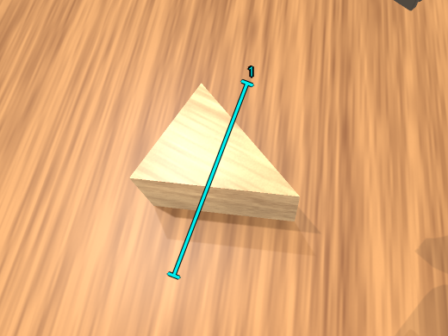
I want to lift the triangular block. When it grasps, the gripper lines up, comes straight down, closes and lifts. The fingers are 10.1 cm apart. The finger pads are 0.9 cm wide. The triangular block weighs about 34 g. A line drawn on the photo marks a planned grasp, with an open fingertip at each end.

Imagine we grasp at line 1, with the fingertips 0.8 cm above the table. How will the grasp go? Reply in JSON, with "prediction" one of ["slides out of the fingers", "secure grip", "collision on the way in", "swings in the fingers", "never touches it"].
{"prediction": "secure grip"}
